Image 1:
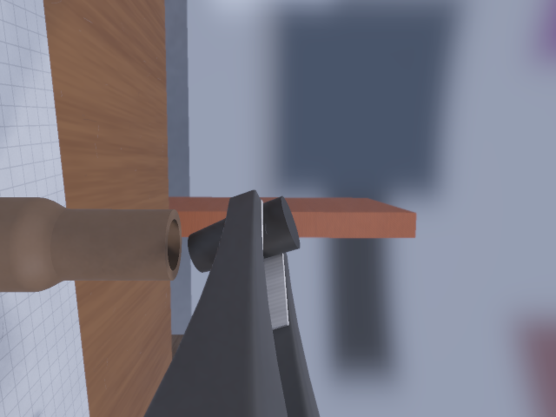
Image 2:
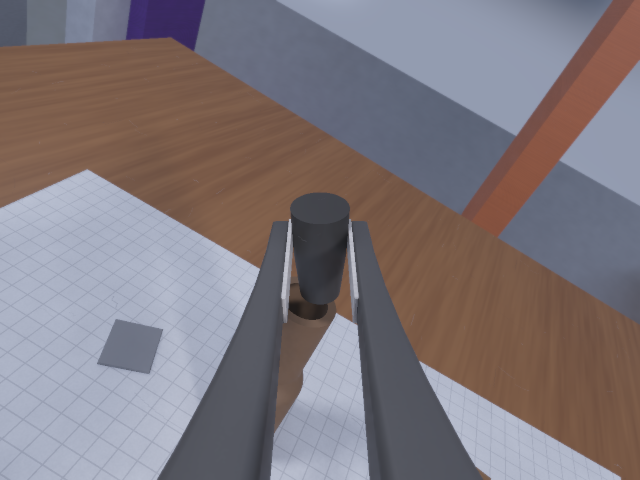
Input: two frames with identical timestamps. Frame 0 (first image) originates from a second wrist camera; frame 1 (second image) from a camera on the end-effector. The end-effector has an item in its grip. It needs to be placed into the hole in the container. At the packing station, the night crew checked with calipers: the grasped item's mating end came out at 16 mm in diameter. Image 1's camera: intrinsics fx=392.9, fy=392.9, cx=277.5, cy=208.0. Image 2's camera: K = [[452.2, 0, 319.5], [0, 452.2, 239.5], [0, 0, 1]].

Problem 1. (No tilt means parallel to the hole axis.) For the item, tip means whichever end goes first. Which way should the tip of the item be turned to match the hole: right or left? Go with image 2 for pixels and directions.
Left

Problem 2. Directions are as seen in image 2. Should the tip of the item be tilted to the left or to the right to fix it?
The tip should be tilted to the left.

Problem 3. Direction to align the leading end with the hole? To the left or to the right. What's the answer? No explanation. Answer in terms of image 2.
Left

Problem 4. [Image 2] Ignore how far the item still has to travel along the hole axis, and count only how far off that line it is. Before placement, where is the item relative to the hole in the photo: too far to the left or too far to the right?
It's too far to the right.

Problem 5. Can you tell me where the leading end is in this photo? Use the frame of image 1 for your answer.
[197, 253]

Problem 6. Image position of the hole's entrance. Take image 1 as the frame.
[174, 244]

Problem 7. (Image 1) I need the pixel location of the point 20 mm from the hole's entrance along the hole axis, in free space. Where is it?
[237, 244]

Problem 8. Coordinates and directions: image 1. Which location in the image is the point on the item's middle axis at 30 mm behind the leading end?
[285, 223]

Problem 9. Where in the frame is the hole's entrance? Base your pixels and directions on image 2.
[305, 300]

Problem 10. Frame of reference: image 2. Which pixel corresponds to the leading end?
[320, 290]

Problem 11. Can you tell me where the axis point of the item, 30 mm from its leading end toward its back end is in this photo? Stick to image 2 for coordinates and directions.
[320, 212]

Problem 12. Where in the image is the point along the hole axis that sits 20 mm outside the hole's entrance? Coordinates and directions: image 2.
[328, 258]

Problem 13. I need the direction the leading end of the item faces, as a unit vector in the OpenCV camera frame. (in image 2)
[0.00, 0.81, 0.59]

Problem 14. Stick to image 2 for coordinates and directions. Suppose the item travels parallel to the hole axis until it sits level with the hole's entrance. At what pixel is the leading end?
[311, 305]

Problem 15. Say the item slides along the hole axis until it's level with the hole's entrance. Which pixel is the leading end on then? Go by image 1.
[174, 252]
